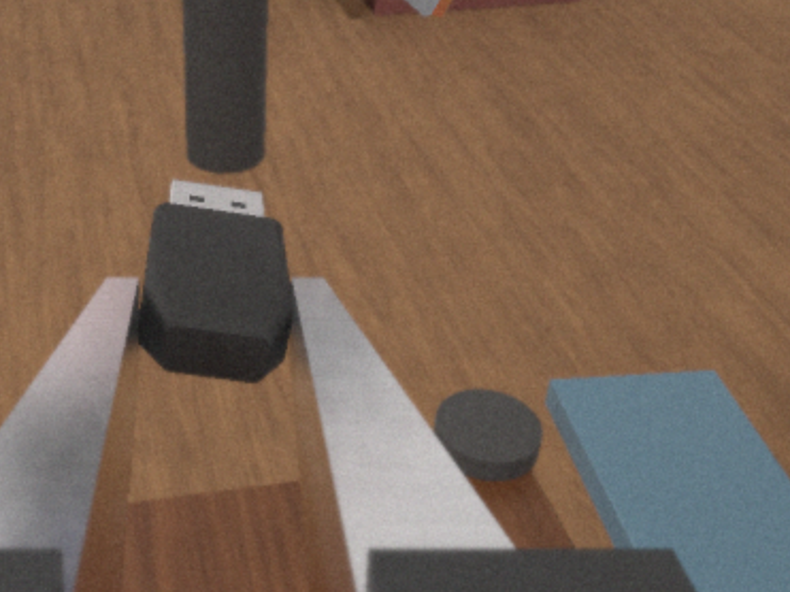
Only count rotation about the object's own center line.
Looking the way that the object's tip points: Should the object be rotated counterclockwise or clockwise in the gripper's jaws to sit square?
counterclockwise
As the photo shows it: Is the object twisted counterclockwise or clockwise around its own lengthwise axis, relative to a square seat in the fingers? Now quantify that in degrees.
clockwise, 9.1 degrees
